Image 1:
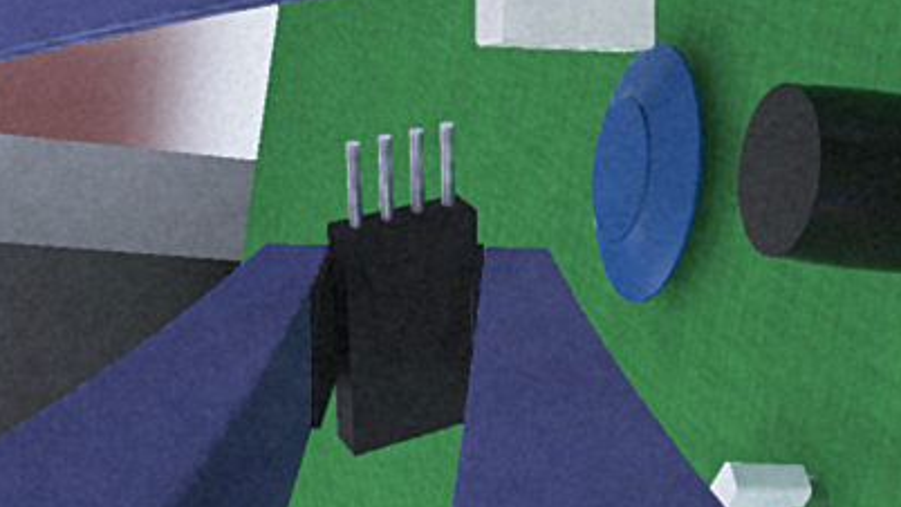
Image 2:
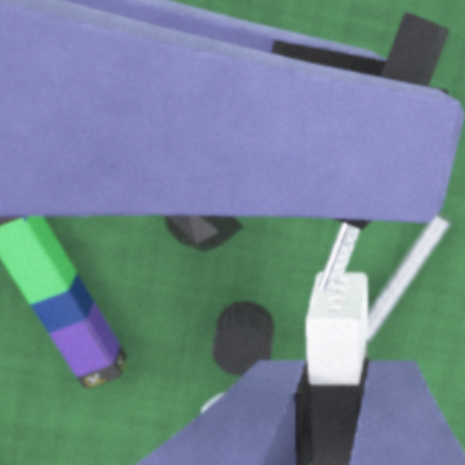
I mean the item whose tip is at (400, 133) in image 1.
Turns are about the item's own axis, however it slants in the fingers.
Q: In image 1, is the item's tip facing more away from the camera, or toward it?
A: toward
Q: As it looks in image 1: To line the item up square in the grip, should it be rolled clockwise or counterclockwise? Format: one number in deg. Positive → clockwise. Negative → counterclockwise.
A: +29.7
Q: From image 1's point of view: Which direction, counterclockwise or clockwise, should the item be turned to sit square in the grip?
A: clockwise
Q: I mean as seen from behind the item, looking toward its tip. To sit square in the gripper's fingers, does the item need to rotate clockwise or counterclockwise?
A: counterclockwise
